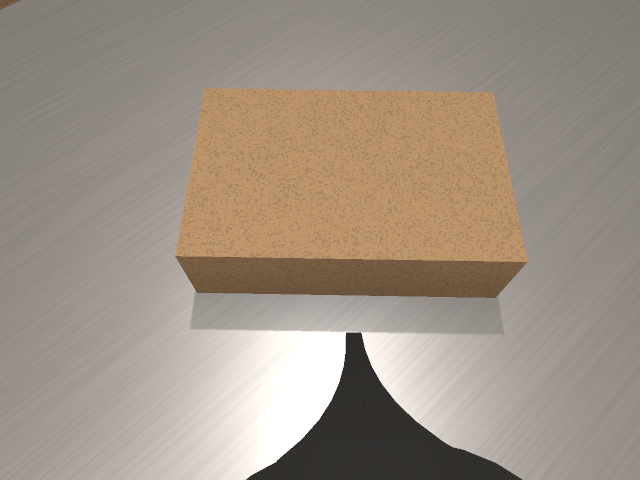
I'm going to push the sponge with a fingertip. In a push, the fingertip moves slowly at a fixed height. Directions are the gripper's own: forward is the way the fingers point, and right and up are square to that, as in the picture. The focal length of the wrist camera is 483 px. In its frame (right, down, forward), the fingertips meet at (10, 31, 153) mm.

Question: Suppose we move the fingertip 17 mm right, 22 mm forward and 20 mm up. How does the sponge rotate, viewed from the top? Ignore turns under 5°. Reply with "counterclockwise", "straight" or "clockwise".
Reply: counterclockwise

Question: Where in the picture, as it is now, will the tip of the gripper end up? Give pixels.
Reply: (400, 254)

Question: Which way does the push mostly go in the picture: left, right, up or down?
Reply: up

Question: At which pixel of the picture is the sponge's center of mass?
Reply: (347, 190)

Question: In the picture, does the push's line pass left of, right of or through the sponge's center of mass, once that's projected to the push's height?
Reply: Right of it

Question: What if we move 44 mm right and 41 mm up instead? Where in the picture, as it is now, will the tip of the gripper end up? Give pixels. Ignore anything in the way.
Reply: (512, 216)
